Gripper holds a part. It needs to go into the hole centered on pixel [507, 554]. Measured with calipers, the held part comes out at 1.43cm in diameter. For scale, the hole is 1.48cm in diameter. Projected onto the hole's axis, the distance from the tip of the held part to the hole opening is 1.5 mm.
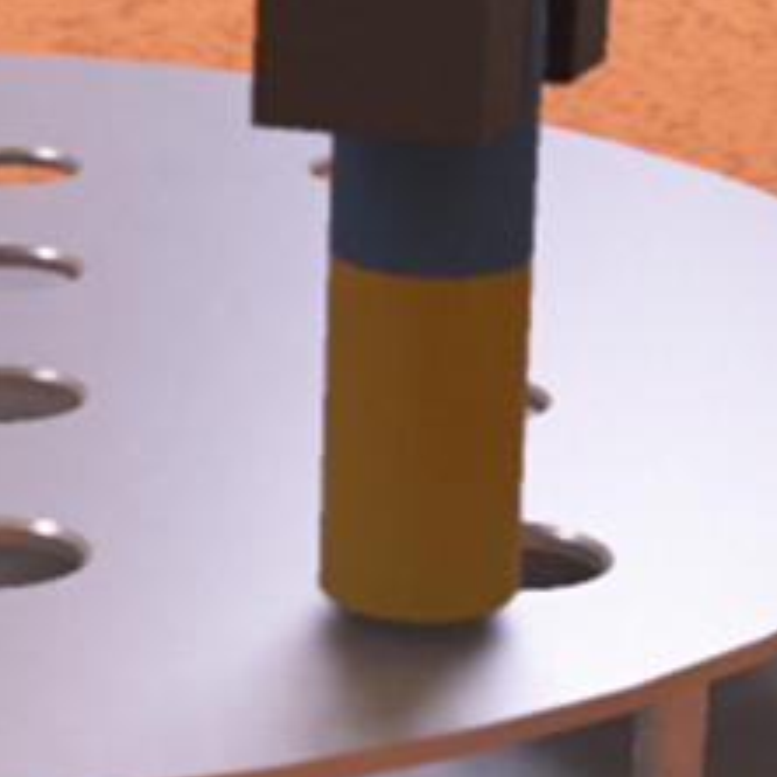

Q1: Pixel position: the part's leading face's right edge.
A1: (518, 594)

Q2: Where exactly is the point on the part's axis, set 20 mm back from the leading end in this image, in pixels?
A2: (428, 319)

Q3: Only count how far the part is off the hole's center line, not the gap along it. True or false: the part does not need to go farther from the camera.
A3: False

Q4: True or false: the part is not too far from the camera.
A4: True

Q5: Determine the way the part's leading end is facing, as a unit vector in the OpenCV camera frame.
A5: [-0.02, 0.95, 0.31]

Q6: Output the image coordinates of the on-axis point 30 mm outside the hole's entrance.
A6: (525, 160)

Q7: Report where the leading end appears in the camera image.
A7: (417, 590)

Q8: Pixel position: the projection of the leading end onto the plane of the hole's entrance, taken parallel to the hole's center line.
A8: (416, 610)

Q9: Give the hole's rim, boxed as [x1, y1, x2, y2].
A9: [407, 521, 607, 589]
